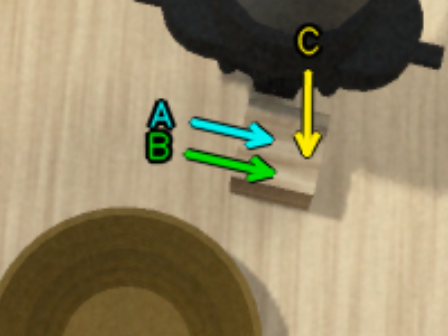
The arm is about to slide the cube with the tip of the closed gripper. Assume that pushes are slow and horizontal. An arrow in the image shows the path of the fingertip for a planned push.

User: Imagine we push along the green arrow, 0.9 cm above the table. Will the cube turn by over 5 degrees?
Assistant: Yes

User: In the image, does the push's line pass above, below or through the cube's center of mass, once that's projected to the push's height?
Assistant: Below it

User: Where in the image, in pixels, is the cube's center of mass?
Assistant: (279, 154)

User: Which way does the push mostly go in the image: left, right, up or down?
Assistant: right

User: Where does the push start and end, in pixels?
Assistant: From (188, 153) to (270, 172)
